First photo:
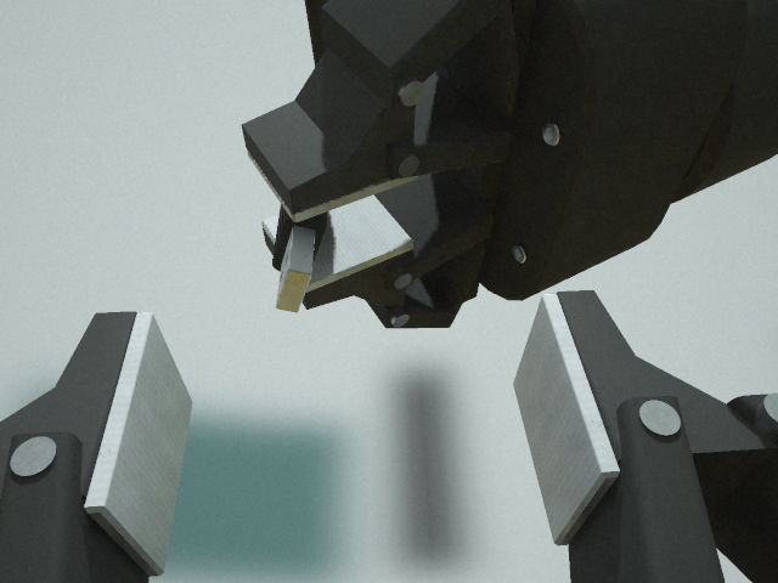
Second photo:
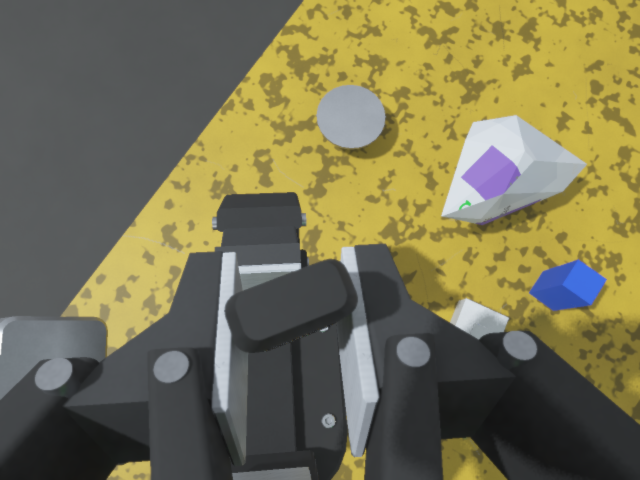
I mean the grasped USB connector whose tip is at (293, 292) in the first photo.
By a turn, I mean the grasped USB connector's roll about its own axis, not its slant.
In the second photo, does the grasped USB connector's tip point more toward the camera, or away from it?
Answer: away

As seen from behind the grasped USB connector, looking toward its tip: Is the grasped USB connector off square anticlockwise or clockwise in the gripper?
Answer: anticlockwise

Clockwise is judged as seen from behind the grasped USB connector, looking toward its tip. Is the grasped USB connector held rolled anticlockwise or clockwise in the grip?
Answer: anticlockwise

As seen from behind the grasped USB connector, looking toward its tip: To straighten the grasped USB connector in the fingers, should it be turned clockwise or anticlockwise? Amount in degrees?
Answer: clockwise, 18 deg

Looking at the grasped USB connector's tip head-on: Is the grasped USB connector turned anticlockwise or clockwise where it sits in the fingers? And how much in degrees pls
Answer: clockwise, 18 deg
